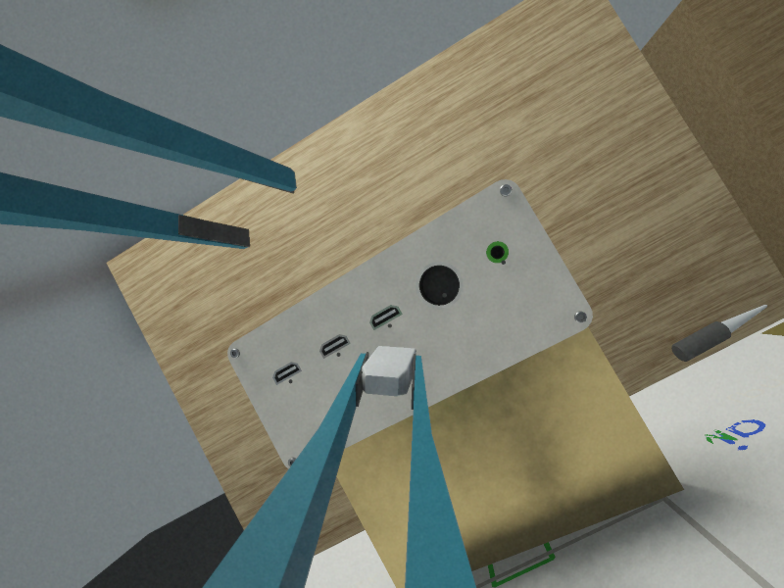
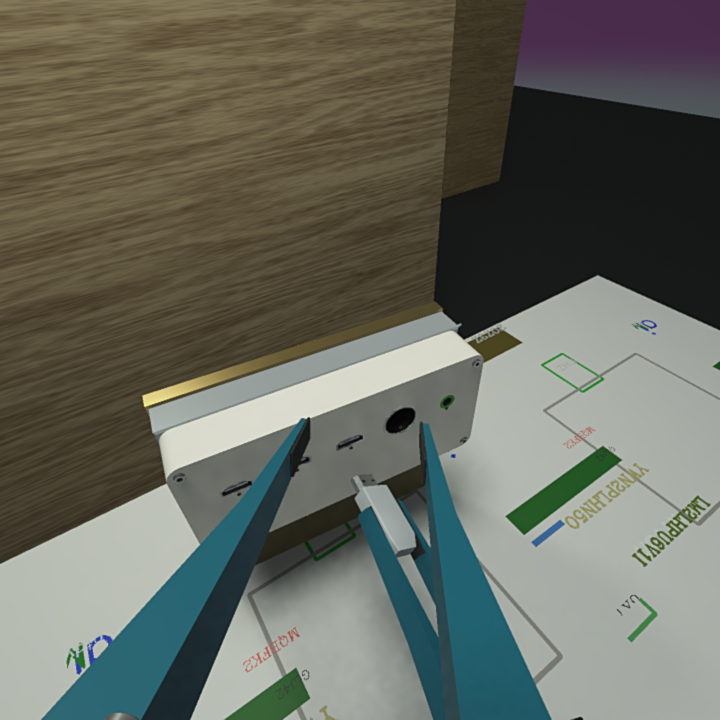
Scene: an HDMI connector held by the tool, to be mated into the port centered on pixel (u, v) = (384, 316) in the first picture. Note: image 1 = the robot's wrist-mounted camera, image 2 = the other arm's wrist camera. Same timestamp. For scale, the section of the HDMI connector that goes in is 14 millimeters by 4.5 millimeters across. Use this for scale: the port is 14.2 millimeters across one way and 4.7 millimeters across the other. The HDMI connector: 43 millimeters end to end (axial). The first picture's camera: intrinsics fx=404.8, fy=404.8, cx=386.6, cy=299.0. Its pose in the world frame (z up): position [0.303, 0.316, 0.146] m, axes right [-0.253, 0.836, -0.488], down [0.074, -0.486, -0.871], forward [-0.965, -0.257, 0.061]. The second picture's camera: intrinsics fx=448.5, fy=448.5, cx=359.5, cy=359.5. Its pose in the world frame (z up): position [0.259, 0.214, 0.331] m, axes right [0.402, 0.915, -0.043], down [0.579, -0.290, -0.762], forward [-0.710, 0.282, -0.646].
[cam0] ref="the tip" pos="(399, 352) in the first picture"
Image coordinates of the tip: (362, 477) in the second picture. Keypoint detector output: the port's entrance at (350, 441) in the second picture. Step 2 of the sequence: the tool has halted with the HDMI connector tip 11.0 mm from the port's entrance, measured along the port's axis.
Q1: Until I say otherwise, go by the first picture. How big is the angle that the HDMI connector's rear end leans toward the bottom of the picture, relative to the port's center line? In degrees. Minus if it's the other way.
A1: 5
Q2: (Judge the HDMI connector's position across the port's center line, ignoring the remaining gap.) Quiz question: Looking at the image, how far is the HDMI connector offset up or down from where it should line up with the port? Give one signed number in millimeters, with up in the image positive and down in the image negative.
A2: -14.7 mm
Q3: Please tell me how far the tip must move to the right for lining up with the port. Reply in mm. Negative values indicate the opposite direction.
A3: -9.4
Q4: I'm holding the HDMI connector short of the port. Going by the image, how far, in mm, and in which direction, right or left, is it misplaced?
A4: 9.4 mm, right
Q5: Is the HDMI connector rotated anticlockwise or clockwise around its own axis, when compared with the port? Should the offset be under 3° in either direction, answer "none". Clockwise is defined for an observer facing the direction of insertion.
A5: clockwise
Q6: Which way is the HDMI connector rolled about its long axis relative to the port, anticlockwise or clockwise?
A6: clockwise
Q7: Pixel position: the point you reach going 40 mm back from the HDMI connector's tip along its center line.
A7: (383, 382)
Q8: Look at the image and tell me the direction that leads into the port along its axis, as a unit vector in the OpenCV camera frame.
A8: [0.22, -0.05, 0.97]
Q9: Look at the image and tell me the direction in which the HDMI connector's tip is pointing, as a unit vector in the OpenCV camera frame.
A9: [0.17, -0.14, 0.98]
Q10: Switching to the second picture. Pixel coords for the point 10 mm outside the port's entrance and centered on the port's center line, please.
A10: (358, 455)
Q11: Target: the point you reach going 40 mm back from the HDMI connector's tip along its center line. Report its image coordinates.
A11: (400, 546)
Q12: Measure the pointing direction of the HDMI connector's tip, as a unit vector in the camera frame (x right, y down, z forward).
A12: [-0.44, -0.64, 0.63]
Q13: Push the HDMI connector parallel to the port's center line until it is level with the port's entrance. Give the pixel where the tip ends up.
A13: (353, 461)
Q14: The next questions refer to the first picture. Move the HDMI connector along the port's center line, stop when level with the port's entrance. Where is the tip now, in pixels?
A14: (404, 347)
